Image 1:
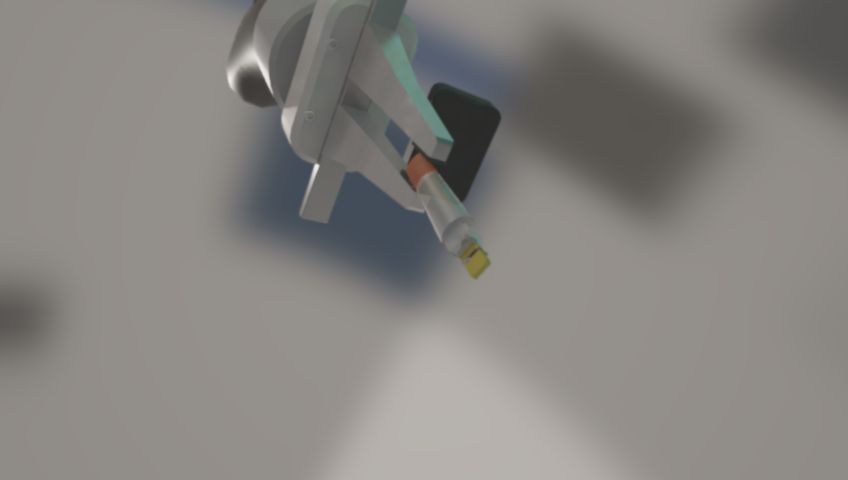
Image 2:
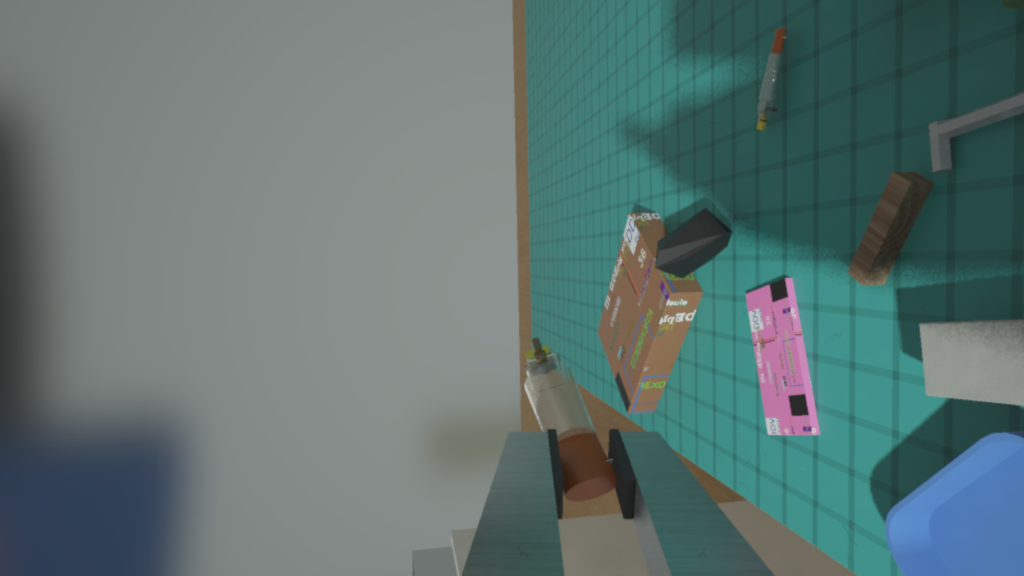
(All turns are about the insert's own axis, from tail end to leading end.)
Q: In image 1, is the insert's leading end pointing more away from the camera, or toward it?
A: toward
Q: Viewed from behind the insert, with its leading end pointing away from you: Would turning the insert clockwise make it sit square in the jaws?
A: yes
